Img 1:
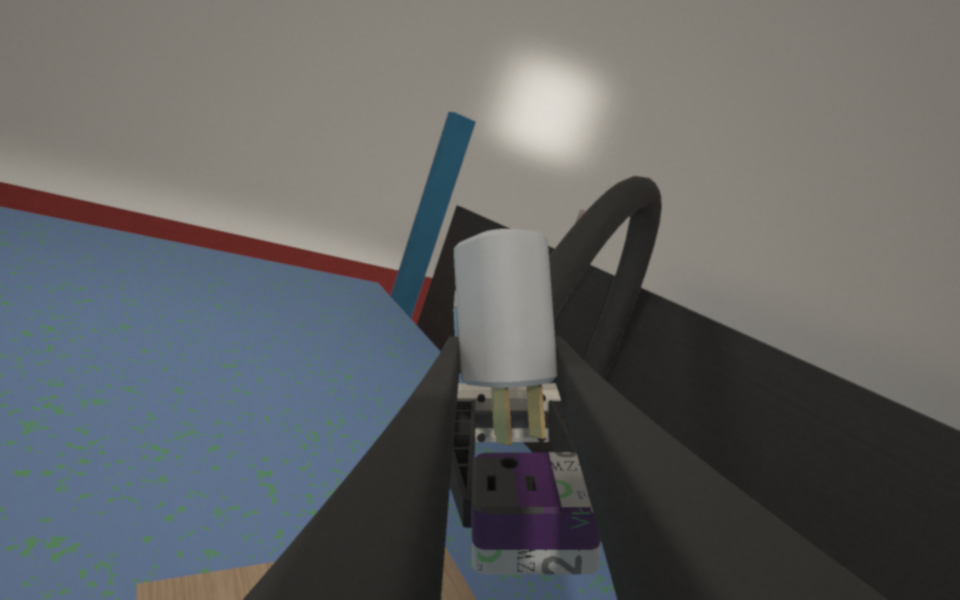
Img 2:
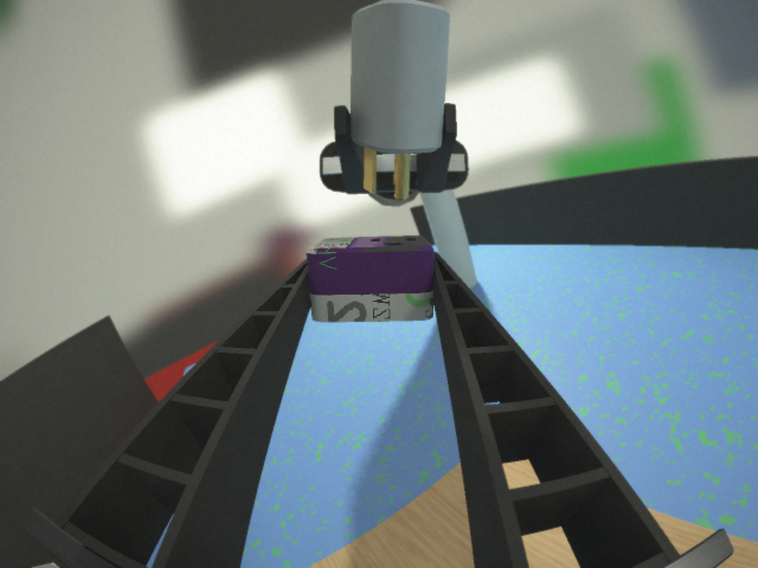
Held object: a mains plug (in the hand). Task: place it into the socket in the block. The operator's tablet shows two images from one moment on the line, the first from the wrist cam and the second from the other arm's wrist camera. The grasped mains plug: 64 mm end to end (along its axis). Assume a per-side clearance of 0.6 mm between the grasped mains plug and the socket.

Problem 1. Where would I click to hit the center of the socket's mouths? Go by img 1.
(510, 473)
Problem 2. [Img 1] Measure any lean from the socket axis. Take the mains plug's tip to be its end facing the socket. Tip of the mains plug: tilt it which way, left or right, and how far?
5° to the left
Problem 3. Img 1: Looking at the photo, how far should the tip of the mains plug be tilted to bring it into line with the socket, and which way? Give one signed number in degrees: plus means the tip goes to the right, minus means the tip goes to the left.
-5°
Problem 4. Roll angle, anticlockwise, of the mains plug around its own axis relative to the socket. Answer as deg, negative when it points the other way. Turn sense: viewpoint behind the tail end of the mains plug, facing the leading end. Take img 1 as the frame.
32
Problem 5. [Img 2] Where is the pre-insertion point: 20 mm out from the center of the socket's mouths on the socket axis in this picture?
(391, 182)
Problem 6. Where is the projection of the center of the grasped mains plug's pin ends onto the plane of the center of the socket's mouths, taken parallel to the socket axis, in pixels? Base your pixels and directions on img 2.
(393, 239)
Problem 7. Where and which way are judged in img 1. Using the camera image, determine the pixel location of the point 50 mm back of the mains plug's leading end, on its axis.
(501, 281)
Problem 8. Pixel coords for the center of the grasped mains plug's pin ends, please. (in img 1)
(511, 438)
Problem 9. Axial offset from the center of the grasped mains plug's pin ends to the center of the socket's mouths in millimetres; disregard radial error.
17 mm
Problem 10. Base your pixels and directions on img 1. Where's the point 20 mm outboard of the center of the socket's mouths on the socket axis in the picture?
(511, 419)
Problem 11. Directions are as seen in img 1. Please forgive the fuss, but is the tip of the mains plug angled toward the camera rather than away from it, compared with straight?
Yes
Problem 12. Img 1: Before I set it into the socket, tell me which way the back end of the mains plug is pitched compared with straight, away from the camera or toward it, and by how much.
Away from the camera by 20°
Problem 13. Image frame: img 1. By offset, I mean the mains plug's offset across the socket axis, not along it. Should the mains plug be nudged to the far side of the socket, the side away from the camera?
Yes
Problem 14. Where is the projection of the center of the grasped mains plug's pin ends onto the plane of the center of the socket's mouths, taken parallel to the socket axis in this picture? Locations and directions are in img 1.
(510, 484)
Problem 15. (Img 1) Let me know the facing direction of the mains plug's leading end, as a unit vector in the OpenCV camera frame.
[0.06, 0.99, -0.08]
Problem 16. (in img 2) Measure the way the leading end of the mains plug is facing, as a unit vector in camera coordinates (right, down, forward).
[-0.03, 0.84, 0.54]
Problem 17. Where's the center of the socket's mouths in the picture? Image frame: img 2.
(393, 241)
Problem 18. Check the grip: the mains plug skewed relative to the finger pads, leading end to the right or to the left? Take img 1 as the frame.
Right
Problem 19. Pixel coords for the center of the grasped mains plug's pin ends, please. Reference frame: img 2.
(392, 192)
